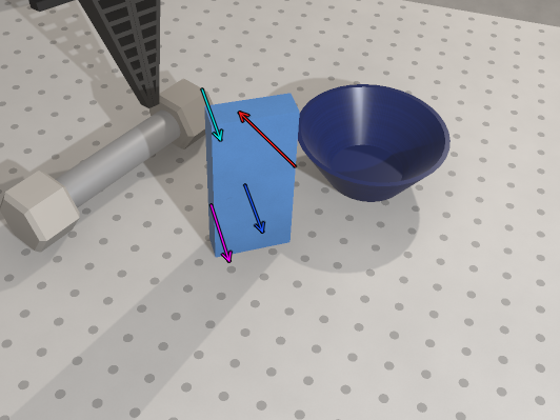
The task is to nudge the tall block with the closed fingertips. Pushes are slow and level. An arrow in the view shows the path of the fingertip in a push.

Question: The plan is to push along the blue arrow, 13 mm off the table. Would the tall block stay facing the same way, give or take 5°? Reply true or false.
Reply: false
